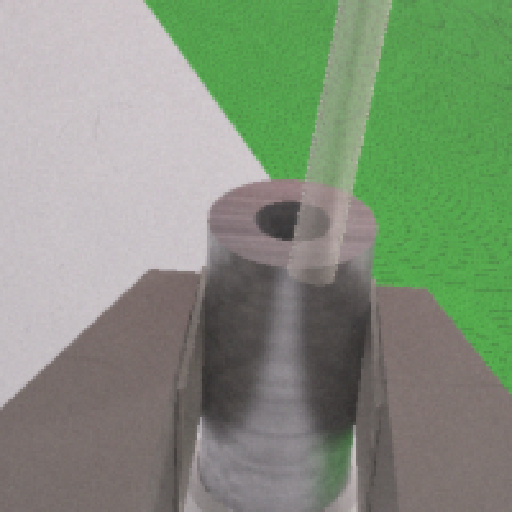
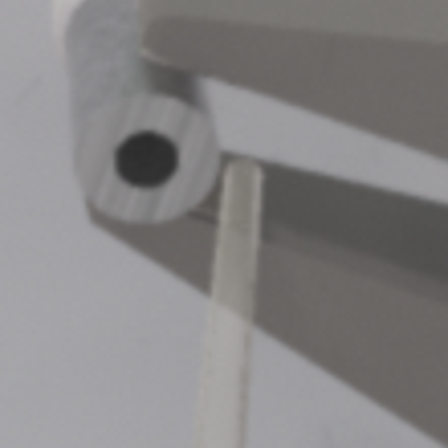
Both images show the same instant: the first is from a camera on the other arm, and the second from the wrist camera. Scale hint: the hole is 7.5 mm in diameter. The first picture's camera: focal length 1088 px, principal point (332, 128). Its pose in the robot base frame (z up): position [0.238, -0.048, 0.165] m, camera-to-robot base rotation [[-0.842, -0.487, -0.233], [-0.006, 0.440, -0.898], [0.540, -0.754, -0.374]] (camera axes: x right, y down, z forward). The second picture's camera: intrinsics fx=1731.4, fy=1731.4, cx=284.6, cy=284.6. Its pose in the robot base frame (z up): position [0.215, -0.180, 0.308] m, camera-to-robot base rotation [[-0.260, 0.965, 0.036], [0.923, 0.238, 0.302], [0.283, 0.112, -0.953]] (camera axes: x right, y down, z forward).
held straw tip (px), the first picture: (310, 274)
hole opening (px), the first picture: (293, 220)
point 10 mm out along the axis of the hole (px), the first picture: (300, 128)
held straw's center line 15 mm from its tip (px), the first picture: (343, 112)
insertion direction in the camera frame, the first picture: [-0.08, 0.89, 0.44]
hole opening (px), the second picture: (146, 160)
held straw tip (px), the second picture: (243, 176)
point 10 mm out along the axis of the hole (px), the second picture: (152, 206)
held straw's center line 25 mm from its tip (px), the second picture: (235, 263)
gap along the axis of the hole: 1 mm
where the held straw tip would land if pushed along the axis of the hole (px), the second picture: (242, 171)
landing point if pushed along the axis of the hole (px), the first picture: (309, 285)
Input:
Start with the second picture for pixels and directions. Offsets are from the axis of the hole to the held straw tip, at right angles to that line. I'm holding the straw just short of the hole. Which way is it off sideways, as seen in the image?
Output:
Right.
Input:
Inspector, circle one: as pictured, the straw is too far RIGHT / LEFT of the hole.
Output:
Right
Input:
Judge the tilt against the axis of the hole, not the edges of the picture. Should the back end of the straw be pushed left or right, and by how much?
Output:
Right, 7°
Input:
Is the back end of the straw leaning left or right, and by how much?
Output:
Left, 7°
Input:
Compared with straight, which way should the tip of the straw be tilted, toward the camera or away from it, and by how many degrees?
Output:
Toward the camera, 11°
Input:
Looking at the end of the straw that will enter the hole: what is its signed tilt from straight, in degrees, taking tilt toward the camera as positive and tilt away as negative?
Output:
-11°
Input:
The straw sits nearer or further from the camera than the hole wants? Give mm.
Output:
Further, 3 mm.
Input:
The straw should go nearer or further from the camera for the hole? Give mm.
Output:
Nearer, 3 mm.
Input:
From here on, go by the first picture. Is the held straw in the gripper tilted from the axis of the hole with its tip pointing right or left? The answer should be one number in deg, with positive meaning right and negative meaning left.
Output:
-6
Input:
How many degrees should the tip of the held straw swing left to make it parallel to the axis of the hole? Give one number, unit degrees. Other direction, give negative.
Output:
-6
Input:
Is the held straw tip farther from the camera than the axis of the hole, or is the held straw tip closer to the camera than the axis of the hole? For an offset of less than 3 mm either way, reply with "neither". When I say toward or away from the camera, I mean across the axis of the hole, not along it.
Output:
closer
